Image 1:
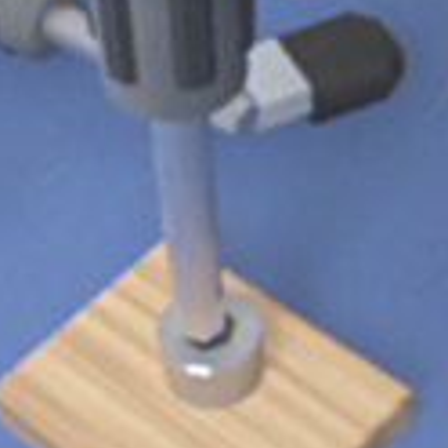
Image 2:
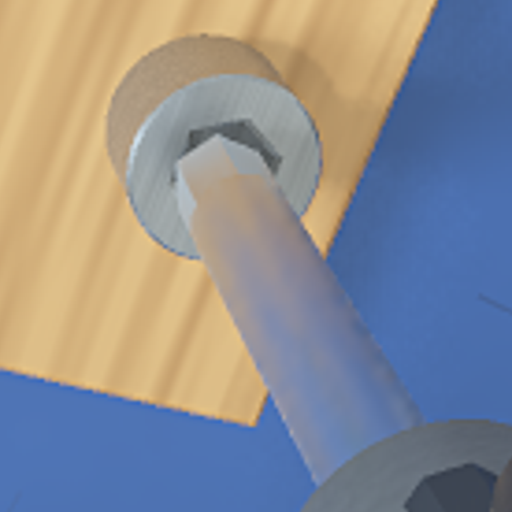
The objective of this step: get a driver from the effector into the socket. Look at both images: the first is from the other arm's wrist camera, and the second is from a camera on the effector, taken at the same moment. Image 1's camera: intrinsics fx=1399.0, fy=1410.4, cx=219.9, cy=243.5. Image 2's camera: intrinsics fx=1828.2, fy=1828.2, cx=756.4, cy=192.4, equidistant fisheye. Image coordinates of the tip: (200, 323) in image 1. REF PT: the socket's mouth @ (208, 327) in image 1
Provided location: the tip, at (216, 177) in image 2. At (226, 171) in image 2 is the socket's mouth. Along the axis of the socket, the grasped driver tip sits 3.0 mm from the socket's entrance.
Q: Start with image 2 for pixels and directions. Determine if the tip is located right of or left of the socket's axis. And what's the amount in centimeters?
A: 0.16 cm left

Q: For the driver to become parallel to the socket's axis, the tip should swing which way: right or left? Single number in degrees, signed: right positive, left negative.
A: 0

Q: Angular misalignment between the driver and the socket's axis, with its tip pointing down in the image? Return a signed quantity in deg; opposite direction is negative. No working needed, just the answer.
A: -2

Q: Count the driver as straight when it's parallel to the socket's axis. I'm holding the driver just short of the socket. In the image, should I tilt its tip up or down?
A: Down
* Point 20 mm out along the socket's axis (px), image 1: (199, 259)
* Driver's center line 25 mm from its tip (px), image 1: (192, 237)
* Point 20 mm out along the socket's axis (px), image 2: (277, 255)
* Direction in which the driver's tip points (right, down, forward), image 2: [-0.48, -0.42, 0.77]
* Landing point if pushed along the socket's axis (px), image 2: (209, 165)
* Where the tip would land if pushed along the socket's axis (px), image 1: (201, 333)
